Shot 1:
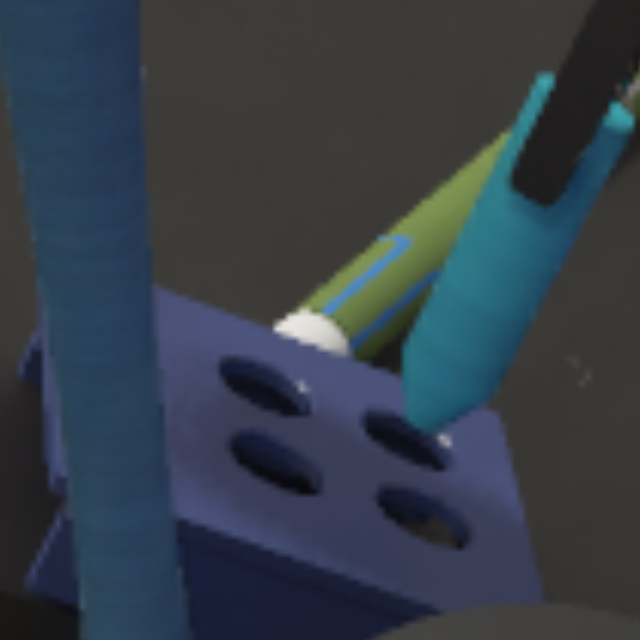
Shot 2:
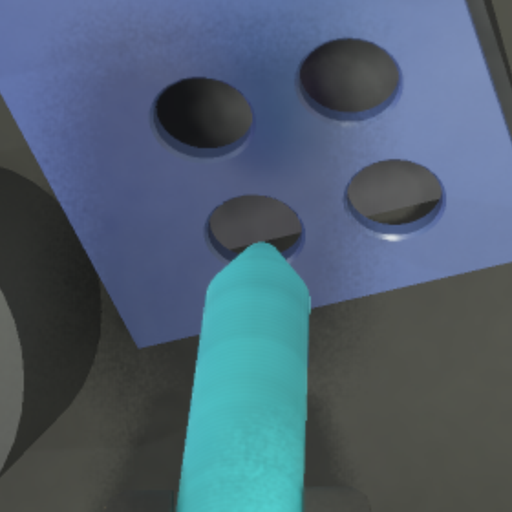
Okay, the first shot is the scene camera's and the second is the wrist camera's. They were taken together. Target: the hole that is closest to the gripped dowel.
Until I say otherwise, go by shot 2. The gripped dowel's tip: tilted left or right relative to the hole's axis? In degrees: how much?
1 degree left
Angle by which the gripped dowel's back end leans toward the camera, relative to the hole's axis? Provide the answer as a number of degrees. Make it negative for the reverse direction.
1
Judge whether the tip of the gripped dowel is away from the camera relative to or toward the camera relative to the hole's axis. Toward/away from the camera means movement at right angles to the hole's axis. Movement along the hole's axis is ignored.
Toward
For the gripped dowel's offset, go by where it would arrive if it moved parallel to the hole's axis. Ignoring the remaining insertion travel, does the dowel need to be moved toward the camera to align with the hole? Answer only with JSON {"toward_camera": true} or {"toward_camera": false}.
{"toward_camera": false}
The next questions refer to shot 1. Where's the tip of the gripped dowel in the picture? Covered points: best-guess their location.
[421, 424]
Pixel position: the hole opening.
[425, 515]
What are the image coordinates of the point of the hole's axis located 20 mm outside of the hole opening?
[493, 387]
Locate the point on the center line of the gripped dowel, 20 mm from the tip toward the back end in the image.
[489, 291]
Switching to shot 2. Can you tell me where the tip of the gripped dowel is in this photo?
[261, 255]
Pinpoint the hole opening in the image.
[254, 234]
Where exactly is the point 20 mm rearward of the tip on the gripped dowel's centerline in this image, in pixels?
[251, 379]
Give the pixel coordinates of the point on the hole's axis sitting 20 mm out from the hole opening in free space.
[239, 347]
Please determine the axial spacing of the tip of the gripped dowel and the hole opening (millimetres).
10.1
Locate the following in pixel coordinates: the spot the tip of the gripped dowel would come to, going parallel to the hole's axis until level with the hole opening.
[268, 202]
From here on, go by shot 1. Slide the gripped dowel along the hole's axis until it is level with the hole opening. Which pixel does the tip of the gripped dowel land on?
[387, 488]
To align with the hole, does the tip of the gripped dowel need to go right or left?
Right
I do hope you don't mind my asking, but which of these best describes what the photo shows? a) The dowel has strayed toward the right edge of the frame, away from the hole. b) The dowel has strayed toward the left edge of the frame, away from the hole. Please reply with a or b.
b
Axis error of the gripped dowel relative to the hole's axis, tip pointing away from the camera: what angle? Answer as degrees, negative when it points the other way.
-1
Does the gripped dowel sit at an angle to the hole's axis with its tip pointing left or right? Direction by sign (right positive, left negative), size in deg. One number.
1
